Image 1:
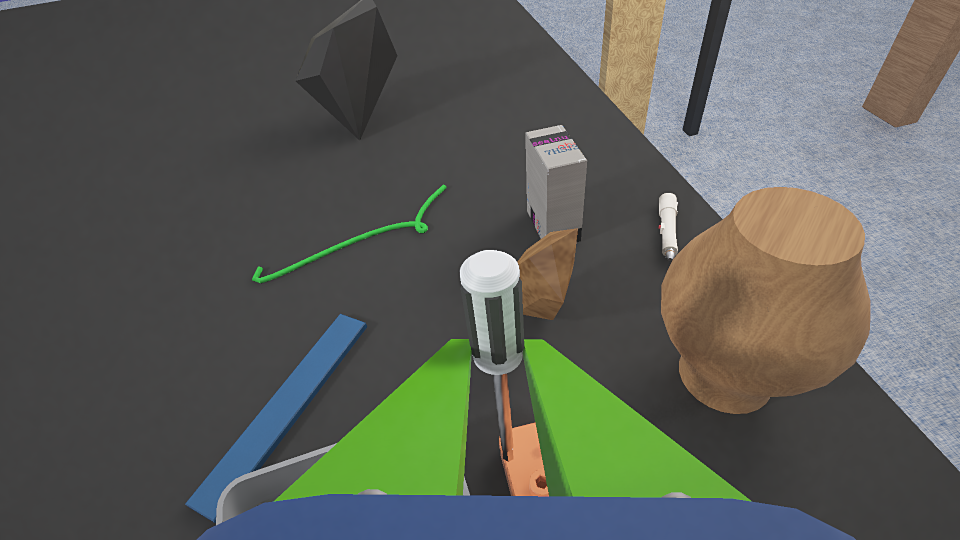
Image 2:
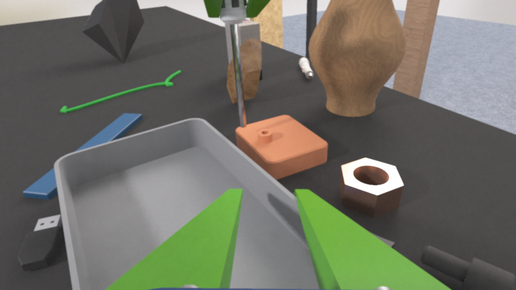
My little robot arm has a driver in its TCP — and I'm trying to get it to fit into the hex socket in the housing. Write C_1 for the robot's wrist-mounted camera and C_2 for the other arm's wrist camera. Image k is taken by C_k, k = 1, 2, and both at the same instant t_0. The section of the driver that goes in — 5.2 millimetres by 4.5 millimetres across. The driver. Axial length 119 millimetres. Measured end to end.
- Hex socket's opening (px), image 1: [542, 481]
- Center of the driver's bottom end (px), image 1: [508, 456]
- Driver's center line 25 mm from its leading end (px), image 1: [505, 428]
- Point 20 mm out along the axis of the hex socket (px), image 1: [542, 462]
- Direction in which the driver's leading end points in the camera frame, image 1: [0.09, 0.71, 0.70]
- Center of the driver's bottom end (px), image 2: [243, 126]
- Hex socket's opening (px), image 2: [265, 132]
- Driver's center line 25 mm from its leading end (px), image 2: [240, 94]
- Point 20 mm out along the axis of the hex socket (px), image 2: [263, 107]
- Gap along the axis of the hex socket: 1.8 mm
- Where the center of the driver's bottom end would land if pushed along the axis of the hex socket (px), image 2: [243, 128]
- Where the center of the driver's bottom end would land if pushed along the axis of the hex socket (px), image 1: [508, 458]
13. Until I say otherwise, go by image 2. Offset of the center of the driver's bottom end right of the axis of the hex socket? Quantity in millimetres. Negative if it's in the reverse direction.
-15.7
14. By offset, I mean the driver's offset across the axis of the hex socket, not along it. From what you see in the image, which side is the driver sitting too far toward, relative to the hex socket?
The left
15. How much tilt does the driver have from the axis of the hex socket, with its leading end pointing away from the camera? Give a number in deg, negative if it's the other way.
-1
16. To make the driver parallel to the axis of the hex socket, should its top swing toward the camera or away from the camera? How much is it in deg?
1 degree toward
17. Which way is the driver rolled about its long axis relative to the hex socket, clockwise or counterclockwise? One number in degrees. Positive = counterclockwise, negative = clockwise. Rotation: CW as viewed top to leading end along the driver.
-15
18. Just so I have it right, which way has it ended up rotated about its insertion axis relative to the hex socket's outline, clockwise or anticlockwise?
Clockwise
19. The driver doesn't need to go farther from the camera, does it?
No, it doesn't.
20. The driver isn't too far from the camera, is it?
Yes, it is.
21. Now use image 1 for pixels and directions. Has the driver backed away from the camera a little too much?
Yes
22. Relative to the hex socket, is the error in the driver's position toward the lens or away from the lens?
Away from the lens
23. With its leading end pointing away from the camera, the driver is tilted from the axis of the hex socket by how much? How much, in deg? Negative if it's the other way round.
-1
